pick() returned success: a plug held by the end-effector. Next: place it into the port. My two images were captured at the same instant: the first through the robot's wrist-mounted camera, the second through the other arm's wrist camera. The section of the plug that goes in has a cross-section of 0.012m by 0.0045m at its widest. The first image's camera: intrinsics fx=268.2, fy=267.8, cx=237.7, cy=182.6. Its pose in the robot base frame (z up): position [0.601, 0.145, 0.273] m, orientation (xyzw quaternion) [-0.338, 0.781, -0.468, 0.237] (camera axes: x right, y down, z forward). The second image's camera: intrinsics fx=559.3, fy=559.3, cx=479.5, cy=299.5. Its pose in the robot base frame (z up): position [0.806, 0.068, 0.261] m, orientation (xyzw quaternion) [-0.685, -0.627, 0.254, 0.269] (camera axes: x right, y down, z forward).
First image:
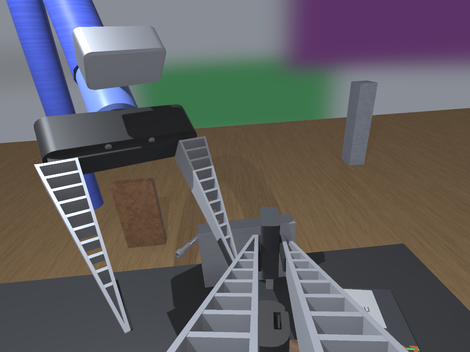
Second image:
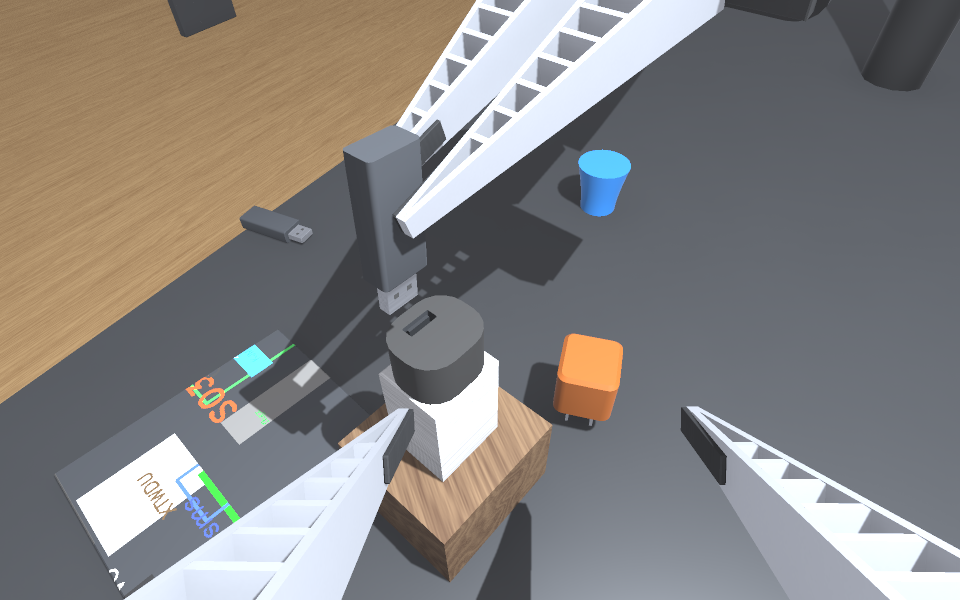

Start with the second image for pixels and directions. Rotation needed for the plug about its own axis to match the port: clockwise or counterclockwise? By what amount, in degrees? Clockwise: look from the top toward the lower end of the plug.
Clockwise, 1.7°
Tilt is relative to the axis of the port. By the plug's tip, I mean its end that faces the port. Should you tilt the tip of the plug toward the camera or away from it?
away
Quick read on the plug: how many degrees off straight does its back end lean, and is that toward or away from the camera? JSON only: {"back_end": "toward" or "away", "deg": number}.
{"back_end": "away", "deg": 2.2}
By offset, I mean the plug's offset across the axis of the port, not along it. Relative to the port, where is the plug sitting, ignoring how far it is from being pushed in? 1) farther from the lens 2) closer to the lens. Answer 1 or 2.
2
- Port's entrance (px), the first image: (277,320)
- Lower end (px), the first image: (269,281)
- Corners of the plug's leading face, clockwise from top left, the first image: (265,274), (272,274), (273,289), (266,289)
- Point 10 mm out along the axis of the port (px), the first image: (277,310)
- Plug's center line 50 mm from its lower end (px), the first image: (269,220)
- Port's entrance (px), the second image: (419,323)
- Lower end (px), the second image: (399,301)
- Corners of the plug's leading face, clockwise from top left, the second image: (379,308), (407,288), (418,294), (389,315)
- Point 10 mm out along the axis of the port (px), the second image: (417,303)
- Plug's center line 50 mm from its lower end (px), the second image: (383,154)
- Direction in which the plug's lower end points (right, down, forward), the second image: [-0.02, 0.72, 0.69]
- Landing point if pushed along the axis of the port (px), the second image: (407,348)
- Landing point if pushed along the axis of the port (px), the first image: (269,305)
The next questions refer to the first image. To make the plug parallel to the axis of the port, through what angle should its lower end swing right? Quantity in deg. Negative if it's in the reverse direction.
+0.5
